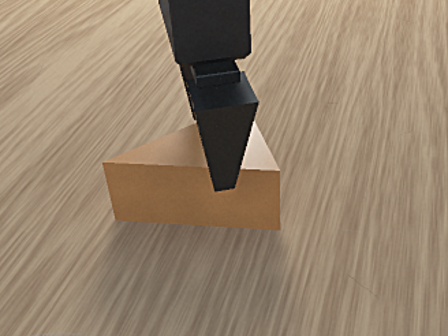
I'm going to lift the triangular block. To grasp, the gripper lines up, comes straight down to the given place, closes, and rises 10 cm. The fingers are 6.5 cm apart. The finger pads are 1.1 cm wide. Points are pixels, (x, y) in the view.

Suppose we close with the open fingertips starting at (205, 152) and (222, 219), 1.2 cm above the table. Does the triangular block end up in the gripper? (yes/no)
yes
